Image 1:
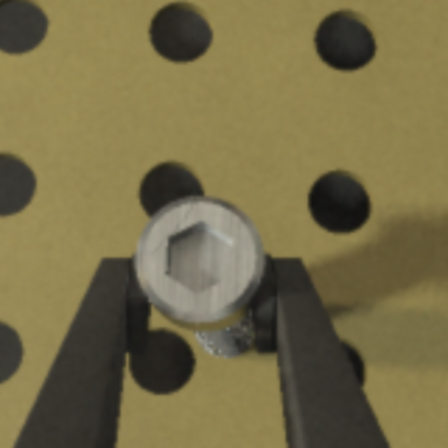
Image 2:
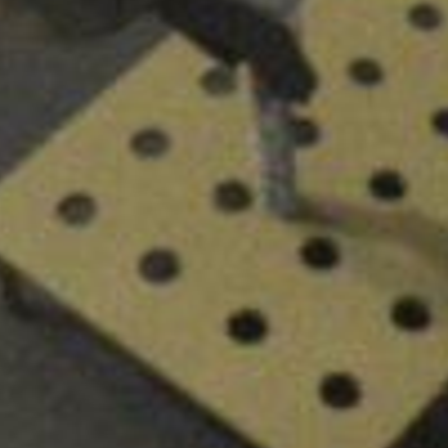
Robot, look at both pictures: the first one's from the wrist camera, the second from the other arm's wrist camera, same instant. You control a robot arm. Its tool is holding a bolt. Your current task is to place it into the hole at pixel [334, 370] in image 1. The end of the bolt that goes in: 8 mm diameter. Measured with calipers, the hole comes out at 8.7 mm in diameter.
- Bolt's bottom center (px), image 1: (226, 328)
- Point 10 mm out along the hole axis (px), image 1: (341, 362)
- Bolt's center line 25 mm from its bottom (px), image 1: (215, 299)
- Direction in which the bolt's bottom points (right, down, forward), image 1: [0.07, 0.19, 0.98]
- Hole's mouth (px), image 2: (320, 253)
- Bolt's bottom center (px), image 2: (278, 201)
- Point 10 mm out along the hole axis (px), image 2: (322, 222)
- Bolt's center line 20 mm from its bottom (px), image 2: (274, 134)
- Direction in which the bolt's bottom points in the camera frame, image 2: [0.11, 0.52, 0.85]
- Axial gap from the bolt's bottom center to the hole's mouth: 0.4 mm
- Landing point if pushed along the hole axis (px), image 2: (278, 202)
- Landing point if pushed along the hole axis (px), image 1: (226, 329)
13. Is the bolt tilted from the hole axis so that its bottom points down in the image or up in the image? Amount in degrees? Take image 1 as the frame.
0 degrees
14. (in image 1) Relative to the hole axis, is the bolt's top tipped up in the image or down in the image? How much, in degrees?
0 degrees
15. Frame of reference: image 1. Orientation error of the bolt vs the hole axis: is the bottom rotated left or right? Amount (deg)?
4 degrees right
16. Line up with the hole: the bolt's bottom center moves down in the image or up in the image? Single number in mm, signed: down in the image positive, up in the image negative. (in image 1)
+5.4
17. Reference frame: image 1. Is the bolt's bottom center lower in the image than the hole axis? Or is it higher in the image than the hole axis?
Higher
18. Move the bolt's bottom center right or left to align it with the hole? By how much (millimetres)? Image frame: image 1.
14.0 mm right
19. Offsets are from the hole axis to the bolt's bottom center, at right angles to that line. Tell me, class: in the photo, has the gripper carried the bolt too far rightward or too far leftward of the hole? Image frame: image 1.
It has carried it too far leftward.
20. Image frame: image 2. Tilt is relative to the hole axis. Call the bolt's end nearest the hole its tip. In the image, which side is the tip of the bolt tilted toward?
Right
